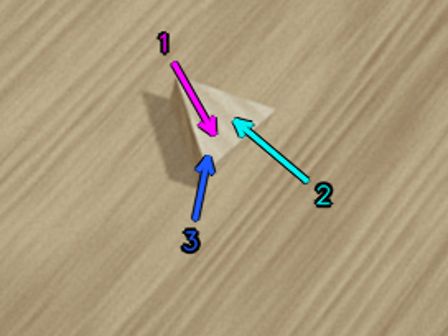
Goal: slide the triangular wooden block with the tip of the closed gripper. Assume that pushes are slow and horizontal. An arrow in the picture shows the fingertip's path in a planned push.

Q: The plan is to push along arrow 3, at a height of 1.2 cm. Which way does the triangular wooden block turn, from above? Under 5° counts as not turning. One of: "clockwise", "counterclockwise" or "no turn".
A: no turn

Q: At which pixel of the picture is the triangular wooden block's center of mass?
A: [214, 128]

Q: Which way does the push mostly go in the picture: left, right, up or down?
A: up

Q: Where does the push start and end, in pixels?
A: From [195, 218] to [207, 158]
